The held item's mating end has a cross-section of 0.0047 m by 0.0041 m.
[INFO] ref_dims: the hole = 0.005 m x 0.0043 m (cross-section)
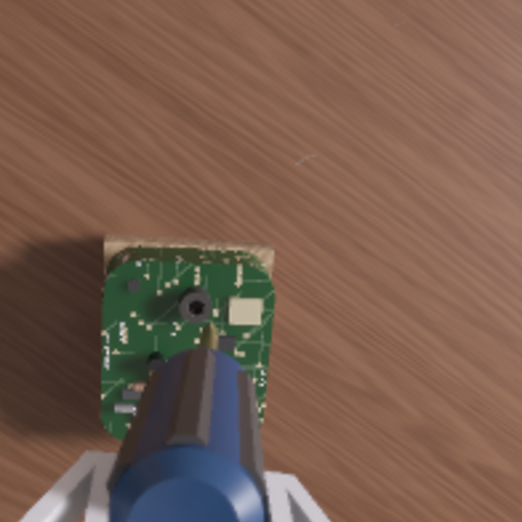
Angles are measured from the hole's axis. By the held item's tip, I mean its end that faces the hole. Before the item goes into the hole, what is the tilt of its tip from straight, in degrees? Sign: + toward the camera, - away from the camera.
-11°
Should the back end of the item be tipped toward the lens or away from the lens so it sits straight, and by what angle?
Away from the lens, 11°
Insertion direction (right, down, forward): [-0.03, -0.42, 0.91]
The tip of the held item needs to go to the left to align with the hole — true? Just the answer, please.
Yes
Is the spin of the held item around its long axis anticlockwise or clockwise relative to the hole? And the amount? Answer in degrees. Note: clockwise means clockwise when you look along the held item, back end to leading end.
Hard to tell from this view: probably between 21° clockwise and 21° anticlockwise. I'd look again from closer, or from another side.
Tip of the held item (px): (209, 331)
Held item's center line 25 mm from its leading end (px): (207, 347)
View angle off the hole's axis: 19°
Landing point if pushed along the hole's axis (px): (205, 307)
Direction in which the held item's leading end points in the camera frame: [0.05, -0.25, 0.97]
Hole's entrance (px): (195, 308)
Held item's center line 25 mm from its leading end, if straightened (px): (215, 365)
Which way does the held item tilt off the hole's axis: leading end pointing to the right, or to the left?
Right
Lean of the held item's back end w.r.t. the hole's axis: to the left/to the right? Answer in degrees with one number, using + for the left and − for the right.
3
